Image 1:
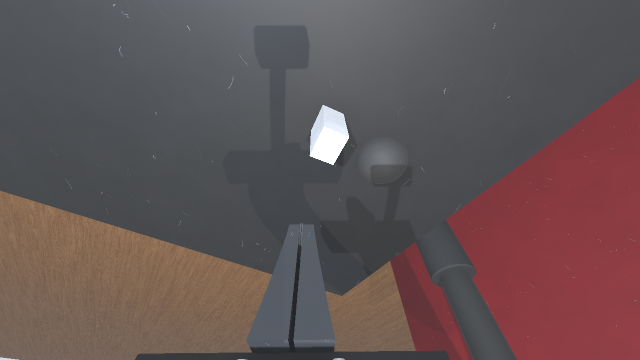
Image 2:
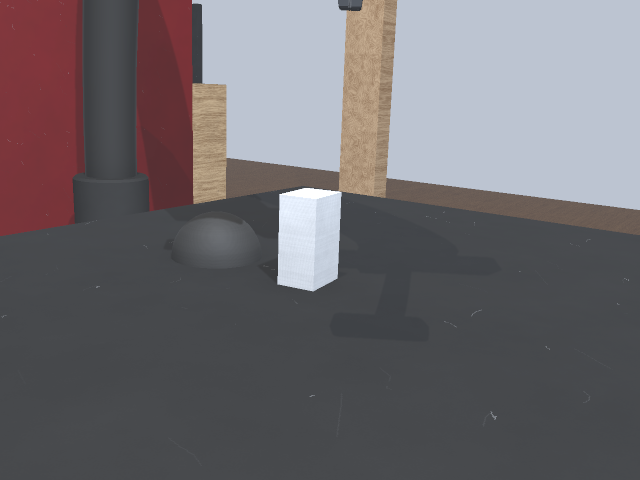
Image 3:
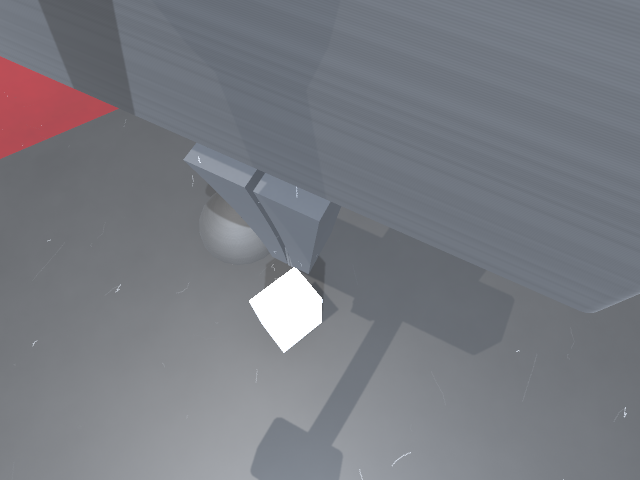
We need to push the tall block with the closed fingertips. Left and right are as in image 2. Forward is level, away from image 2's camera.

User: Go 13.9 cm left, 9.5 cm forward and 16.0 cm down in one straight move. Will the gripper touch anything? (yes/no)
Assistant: no
